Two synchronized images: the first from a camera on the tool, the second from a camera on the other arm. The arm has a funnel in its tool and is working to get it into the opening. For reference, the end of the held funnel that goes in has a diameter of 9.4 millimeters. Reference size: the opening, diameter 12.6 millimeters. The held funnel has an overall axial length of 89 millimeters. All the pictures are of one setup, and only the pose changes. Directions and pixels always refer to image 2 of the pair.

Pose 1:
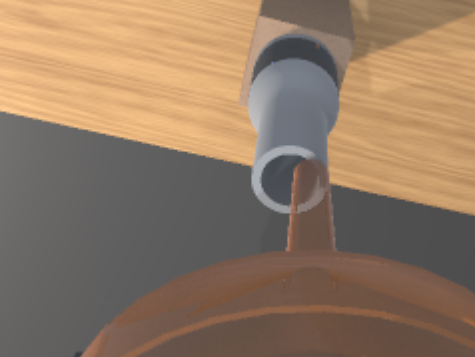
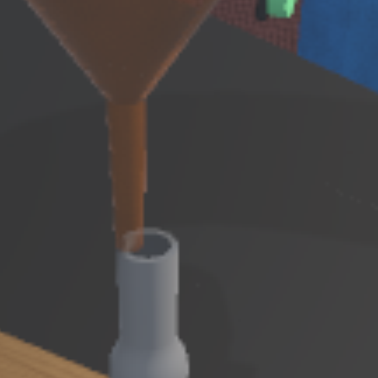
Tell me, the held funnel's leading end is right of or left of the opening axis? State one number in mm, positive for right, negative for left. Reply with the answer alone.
-4.8

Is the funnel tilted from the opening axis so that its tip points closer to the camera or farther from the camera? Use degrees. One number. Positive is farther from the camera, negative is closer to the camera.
0

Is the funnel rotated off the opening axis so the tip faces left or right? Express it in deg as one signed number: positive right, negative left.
0

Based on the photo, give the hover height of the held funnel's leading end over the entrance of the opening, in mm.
0.2 mm

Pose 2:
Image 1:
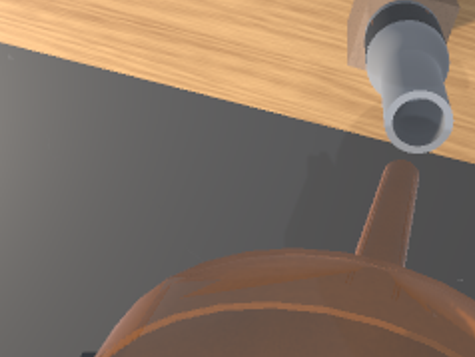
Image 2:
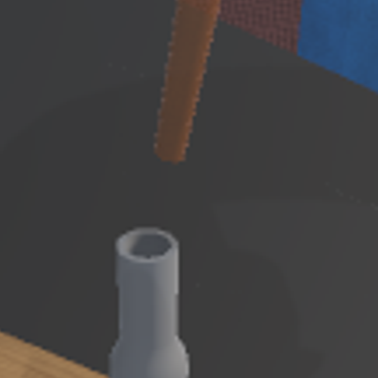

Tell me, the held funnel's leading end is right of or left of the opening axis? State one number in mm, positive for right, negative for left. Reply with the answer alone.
5.6

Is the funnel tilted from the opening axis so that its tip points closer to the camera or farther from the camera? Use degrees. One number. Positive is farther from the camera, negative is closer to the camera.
3

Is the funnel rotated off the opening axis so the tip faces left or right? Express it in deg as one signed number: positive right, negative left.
-10

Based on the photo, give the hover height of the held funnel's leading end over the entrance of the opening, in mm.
26.9 mm

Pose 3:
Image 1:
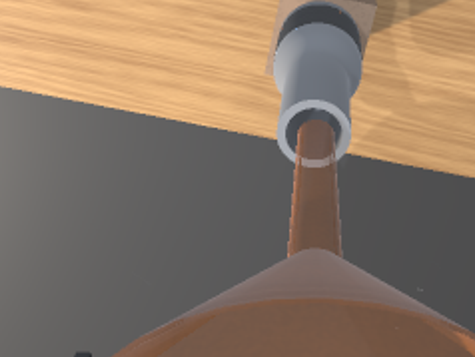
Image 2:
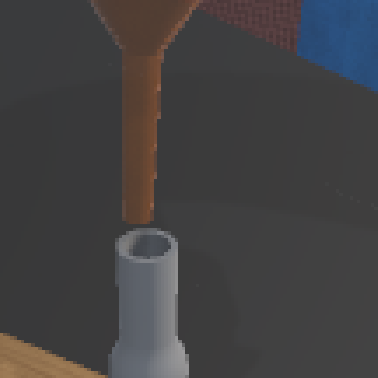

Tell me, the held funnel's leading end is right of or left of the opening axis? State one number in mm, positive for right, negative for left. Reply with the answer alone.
-2.4

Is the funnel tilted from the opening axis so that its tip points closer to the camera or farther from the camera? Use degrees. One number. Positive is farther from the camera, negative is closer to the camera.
-9

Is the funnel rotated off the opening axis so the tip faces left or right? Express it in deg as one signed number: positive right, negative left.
-2

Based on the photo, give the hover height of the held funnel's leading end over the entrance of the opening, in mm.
10.5 mm
